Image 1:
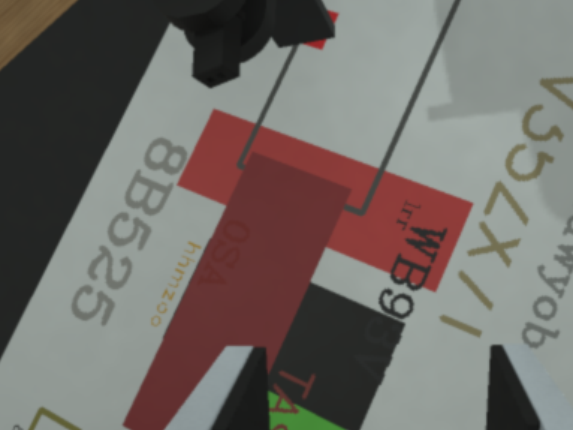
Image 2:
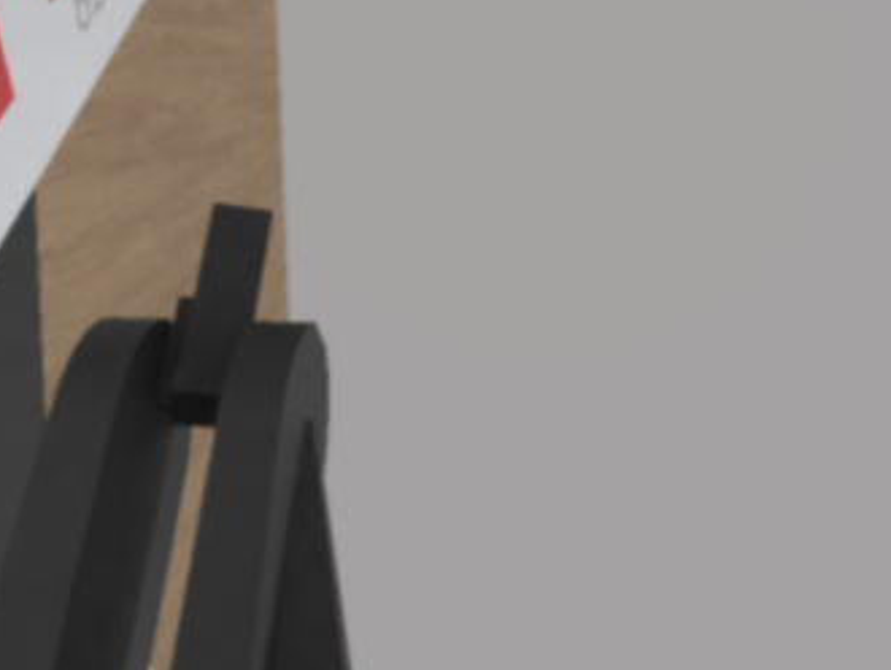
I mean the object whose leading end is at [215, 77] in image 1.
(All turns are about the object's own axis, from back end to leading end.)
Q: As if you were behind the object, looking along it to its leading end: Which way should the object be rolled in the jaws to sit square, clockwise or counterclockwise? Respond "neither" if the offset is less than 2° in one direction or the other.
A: Counterclockwise
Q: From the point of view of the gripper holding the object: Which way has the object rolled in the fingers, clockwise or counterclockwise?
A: Clockwise
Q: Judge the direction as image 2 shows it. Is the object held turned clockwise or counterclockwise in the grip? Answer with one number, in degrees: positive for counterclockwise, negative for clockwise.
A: -15
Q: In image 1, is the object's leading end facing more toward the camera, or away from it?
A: Toward
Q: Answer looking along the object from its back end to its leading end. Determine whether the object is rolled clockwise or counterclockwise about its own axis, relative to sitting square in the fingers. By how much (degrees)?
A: 15° clockwise
